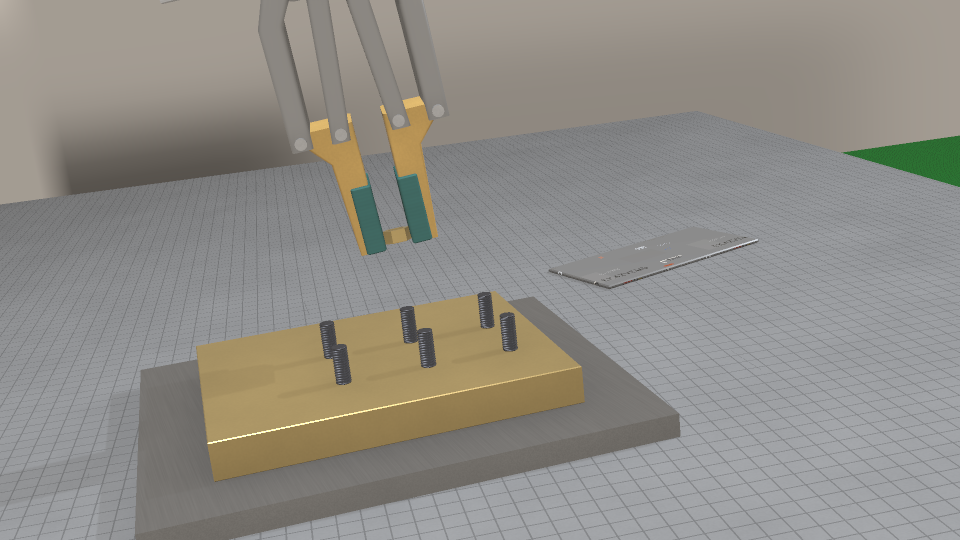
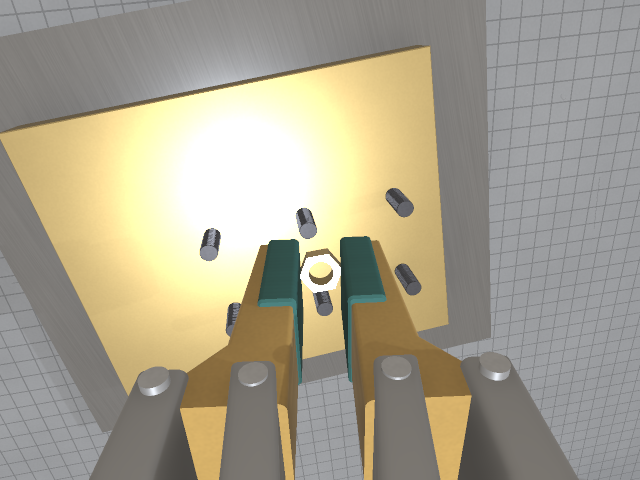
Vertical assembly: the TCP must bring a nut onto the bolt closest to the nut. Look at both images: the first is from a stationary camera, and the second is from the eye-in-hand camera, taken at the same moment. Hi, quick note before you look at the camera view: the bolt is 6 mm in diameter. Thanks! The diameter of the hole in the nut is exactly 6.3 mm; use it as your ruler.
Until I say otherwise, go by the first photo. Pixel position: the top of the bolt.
(406, 308)
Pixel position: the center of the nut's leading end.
(398, 241)
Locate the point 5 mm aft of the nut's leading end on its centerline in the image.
(395, 229)
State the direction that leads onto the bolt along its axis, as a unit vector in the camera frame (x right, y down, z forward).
[0.10, 0.96, 0.26]
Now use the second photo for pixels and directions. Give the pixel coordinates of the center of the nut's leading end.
(320, 266)
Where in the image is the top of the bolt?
(308, 231)
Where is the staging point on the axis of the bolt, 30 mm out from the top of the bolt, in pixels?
(321, 276)
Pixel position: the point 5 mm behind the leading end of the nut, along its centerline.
(320, 273)
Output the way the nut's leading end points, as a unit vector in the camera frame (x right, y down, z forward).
[-0.06, -0.28, 0.96]
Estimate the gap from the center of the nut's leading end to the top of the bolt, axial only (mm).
27.2
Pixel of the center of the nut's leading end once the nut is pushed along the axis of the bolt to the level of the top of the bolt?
(308, 227)
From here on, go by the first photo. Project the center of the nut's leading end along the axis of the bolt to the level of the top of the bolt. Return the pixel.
(406, 307)
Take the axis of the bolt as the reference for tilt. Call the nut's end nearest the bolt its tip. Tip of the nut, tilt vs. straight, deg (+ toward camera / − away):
8°
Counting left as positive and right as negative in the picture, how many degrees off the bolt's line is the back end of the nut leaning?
5°
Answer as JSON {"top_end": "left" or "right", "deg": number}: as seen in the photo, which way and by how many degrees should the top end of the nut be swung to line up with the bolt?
{"top_end": "right", "deg": 5}
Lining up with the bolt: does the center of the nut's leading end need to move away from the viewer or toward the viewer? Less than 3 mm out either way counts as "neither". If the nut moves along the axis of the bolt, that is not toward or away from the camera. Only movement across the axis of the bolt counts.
neither
